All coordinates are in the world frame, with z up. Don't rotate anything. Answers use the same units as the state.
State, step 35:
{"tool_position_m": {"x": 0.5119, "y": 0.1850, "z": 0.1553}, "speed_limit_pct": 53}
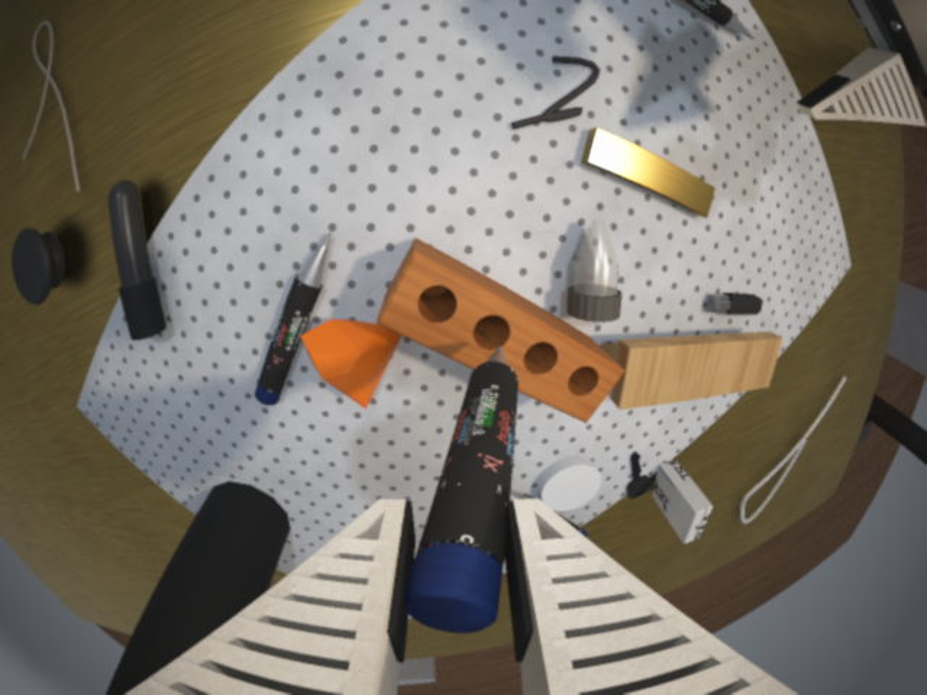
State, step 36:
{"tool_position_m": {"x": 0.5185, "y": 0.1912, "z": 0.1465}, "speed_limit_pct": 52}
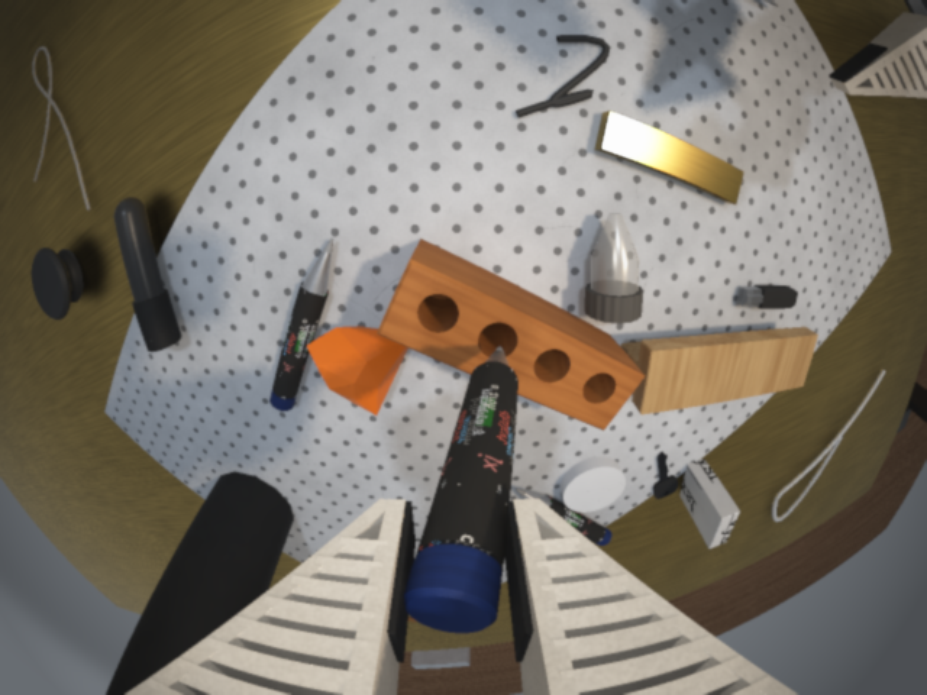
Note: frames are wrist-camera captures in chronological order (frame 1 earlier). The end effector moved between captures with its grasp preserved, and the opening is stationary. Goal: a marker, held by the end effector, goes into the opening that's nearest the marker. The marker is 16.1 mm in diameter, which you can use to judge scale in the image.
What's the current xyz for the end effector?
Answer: {"x": 0.5185, "y": 0.1912, "z": 0.1465}
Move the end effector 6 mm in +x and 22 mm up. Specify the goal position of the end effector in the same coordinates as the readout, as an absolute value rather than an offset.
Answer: {"x": 0.5245, "y": 0.1912, "z": 0.1685}
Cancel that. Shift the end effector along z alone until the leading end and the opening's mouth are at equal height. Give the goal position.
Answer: {"x": 0.5185, "y": 0.1912, "z": 0.1392}
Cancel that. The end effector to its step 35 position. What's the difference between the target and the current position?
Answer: {"x": -0.0066, "y": -0.0062, "z": 0.0088}
